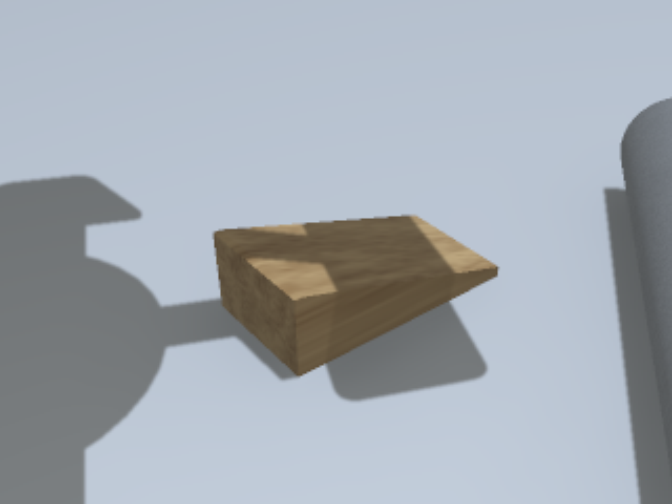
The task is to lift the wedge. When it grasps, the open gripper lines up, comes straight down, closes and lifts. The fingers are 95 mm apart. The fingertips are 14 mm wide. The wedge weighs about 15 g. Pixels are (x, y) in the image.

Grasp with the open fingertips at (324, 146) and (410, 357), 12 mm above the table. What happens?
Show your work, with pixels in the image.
Way in: clear.
The fingers overlap it by 4 mm from their tips.
They meet a corner or a slope.
That's too steep for friction to hold.
Answer: It slips out of the fingers as they lift.
